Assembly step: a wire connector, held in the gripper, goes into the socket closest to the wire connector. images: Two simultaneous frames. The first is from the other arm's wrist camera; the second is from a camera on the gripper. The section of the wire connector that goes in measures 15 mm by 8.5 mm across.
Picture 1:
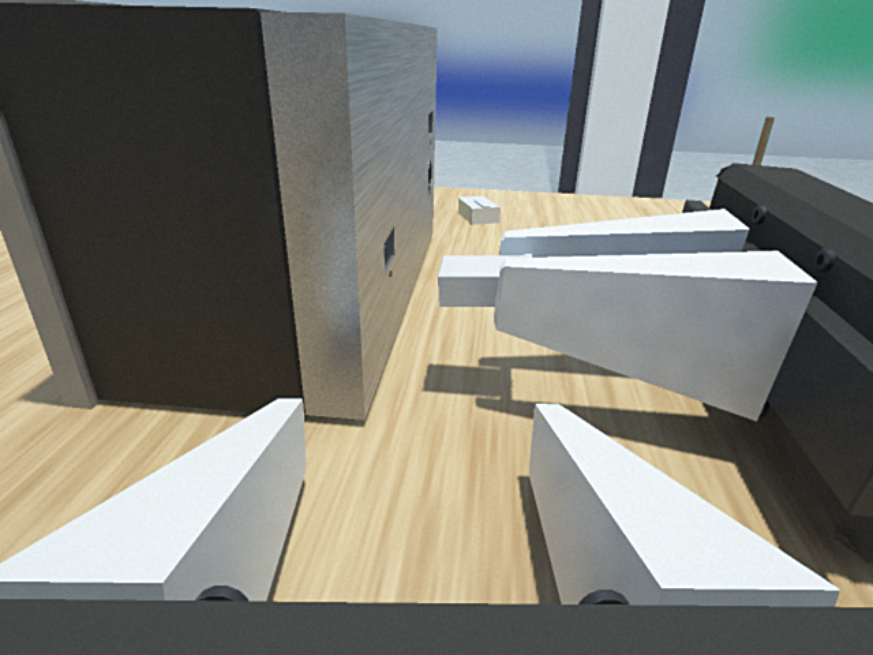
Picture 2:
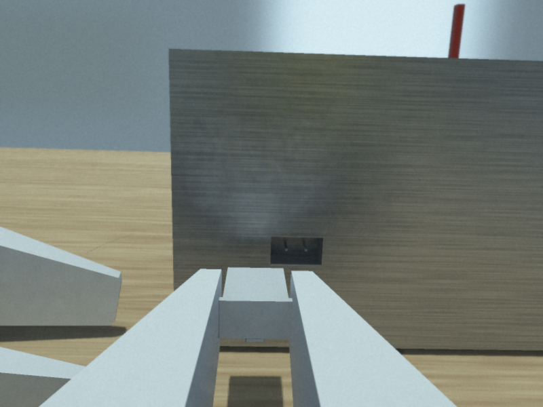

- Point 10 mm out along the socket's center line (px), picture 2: [299, 263]
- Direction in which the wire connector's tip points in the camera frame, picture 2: [-0.03, -0.19, 0.98]
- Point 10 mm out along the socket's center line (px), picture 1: [423, 252]
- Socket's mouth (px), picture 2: [296, 251]
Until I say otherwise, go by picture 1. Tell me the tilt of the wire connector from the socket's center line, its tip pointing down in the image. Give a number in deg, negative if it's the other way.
3.5
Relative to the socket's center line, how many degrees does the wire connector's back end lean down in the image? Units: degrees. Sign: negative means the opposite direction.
-3.5
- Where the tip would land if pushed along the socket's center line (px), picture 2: [255, 260]
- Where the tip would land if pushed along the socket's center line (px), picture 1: [381, 276]
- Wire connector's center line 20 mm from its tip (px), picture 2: [255, 312]
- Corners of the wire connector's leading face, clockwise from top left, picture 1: [443, 255], [444, 283], [438, 306], [437, 276]
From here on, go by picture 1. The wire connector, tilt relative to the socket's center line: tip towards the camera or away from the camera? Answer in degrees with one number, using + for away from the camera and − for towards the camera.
1.0
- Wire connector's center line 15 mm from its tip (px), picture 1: [497, 280]
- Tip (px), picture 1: [441, 280]
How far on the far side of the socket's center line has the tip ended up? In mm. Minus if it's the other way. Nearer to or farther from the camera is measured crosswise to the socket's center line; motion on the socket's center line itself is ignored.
-10.3
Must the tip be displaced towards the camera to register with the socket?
No
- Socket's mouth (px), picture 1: [389, 249]
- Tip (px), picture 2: [255, 282]
